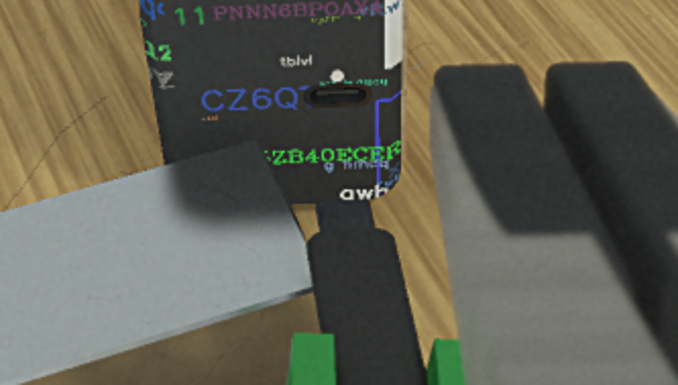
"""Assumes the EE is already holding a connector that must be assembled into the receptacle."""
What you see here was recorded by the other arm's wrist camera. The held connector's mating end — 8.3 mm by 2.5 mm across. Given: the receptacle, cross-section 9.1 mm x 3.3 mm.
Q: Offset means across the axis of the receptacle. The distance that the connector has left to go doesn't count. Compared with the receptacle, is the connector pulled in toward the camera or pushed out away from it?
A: Pushed out

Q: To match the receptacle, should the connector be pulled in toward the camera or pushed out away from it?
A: Pulled in

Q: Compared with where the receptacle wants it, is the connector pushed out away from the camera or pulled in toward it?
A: Pushed out

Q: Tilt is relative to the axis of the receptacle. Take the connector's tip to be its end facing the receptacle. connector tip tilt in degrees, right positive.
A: -7

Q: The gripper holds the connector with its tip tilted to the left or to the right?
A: The tip is tilted to the left.

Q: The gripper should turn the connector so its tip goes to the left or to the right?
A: So the tip goes to the right.

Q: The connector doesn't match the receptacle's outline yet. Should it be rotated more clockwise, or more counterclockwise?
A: It should be rotated more counterclockwise.

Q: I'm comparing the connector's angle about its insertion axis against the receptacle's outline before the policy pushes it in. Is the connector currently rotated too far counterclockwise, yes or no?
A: No.

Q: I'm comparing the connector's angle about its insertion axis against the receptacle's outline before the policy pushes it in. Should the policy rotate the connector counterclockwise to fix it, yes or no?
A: Yes.
